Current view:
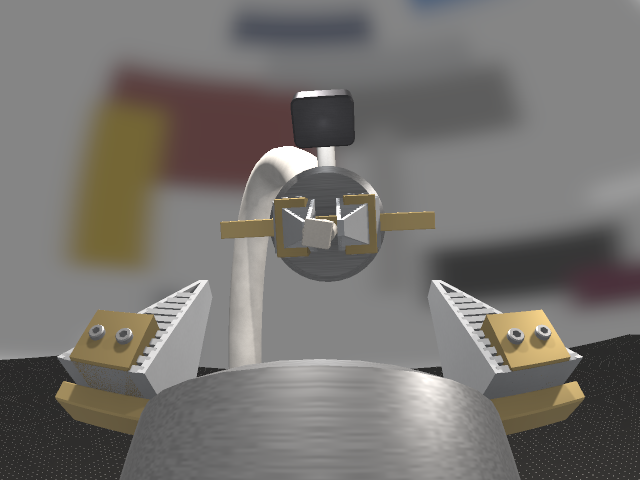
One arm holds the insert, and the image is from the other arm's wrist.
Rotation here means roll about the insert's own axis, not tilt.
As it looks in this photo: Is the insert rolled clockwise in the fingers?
Yes
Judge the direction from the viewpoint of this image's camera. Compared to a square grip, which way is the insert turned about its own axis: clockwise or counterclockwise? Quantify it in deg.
Clockwise, 11°
